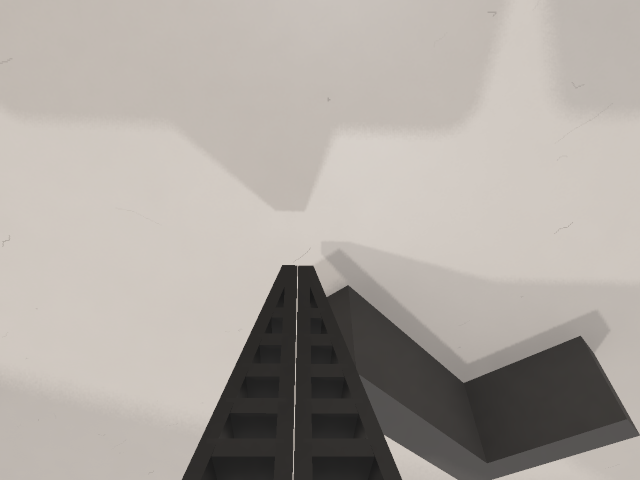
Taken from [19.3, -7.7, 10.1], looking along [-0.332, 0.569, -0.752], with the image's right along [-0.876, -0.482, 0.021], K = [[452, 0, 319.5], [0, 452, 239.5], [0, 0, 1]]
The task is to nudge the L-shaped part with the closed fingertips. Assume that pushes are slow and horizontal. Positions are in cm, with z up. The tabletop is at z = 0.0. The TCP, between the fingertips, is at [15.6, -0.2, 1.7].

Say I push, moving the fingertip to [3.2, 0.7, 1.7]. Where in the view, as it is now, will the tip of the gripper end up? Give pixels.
[591, 400]

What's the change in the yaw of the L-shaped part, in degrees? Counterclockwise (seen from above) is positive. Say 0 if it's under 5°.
-17
